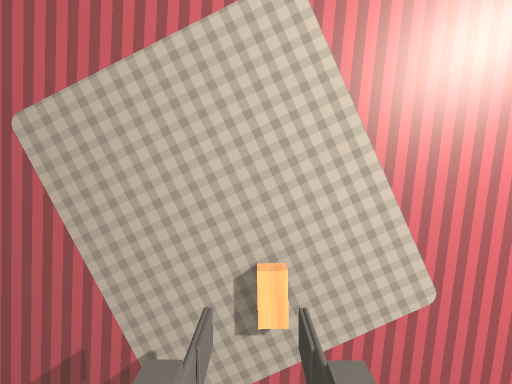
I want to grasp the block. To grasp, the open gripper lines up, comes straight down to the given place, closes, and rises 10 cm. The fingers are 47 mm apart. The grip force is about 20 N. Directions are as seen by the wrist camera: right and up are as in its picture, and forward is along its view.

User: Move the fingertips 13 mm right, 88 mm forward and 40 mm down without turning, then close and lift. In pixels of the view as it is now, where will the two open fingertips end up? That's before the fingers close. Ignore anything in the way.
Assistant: [243, 323] and [298, 323]

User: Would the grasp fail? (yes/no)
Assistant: no
